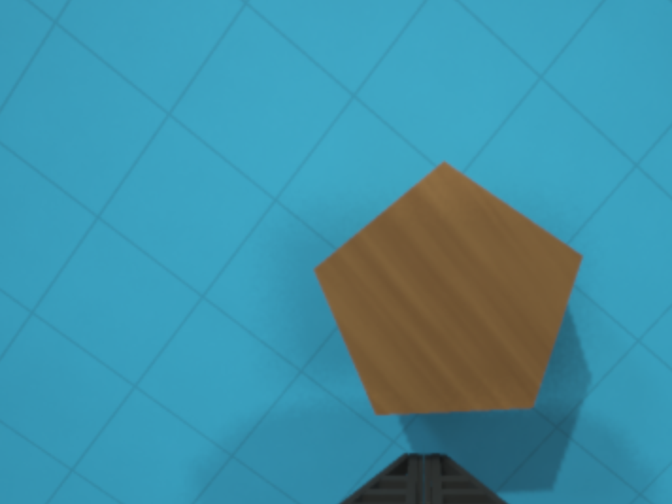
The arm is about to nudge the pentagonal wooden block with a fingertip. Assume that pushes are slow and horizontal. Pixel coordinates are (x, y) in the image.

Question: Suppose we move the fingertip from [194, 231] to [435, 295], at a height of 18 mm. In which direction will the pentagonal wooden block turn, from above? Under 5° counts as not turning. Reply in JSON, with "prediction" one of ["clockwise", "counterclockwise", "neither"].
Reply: {"prediction": "neither"}
